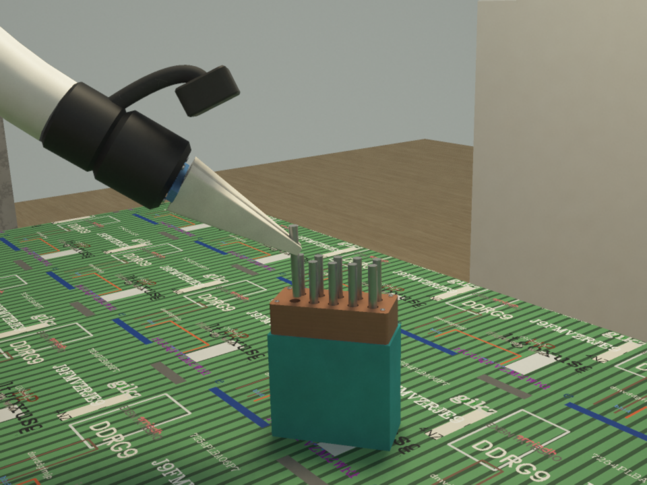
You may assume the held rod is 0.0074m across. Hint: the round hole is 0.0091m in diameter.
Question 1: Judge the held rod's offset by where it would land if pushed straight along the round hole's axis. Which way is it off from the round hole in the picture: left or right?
Right
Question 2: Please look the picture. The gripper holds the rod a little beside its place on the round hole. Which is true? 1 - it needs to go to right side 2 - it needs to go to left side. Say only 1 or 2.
2
